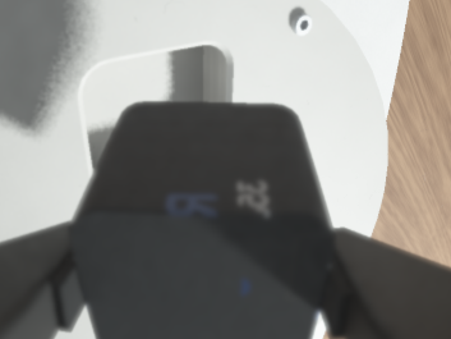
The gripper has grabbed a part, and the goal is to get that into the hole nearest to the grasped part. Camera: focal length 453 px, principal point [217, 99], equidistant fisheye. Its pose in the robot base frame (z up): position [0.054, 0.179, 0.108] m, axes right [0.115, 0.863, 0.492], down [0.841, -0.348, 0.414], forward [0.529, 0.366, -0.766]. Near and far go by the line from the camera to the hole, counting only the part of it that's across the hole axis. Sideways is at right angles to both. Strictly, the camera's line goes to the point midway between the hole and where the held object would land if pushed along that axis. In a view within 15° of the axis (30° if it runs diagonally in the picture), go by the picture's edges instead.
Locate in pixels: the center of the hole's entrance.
[162, 125]
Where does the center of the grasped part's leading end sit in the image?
[209, 180]
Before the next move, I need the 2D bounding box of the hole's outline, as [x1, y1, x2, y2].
[80, 42, 230, 204]
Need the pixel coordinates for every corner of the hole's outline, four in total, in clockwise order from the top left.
[80, 70], [230, 42], [225, 166], [99, 204]
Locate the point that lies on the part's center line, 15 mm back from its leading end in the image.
[205, 238]
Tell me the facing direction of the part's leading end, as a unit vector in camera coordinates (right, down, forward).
[0.02, -0.41, 0.91]
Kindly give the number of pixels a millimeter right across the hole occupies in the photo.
4.7
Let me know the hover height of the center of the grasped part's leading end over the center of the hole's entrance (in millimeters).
22
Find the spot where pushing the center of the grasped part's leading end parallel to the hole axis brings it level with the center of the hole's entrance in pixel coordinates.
[159, 123]
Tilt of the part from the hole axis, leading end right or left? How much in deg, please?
23.6° right
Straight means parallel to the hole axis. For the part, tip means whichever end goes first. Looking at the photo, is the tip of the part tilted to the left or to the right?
To the right.
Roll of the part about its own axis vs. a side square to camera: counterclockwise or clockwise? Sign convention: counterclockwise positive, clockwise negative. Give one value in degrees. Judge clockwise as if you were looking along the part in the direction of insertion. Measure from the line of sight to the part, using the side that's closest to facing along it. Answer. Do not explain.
3.0
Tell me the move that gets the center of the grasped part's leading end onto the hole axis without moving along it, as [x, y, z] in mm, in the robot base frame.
[0.9, 0.6, 0.0]
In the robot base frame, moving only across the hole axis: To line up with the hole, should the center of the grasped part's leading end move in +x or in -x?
+x
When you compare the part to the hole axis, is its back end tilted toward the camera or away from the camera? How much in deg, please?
20.6° toward
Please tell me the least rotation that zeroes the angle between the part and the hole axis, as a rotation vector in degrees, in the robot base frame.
[-30, 8, 0]
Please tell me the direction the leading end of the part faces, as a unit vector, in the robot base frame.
[0.14, 0.49, -0.86]
